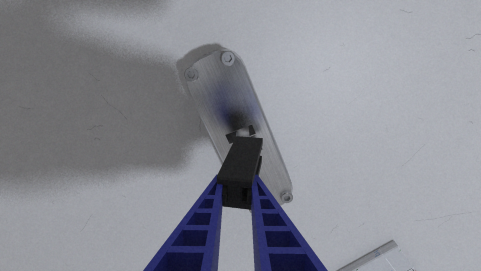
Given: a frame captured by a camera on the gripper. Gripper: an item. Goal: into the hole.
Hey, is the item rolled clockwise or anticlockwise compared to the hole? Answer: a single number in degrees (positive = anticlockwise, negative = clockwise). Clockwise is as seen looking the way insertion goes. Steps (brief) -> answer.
Across its tip, its midline runs from [237, 147] to [261, 149]
Matched to the hole, that would run from [238, 152] to [260, 145]
So it's rolled about 24° clockwise
Final answer: -24
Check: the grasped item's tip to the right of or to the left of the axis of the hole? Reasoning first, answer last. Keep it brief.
Tip at [249, 148], hole at [244, 142]
Gap along the axis ≈ 7.3 mm
Pushed straight in, it lands at [249, 143]
Its miss has a component of 4.9 px to the right
Scale that way ≈ 1.94 px/mm
Offset = 4.9 / 1.94 = 2.5 mm
Final answer: right
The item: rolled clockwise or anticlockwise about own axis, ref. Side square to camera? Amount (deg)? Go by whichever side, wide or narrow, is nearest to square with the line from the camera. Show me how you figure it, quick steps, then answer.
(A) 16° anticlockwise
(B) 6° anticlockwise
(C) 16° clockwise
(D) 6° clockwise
Across its tip, its midline runs from [237, 147] to [261, 149]
Square to the camera, that would run from [238, 144] to [260, 152]
So it's rolled about 16° anticlockwise
Final answer: A
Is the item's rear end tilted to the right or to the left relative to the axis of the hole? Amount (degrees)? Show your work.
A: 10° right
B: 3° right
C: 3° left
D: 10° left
Tip at [249, 148]
30 mm back along its center line: [238, 180]
If it were straight, that would be at [251, 178]
The difference has a component of 13.3 px to the left
At about 2.54 px/mm, that's 13.3 / 2.54 = 5.2 mm
Its rear end leans asin(5.2 / 30) = 10° that way, so its tip points to the right
Final answer: D
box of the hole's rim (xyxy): [226, 125, 261, 158]
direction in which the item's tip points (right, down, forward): [0.18, -0.38, 0.91]
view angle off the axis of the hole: 21°
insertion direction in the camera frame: [0.01, -0.34, 0.94]
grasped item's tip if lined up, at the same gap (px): [244, 147]
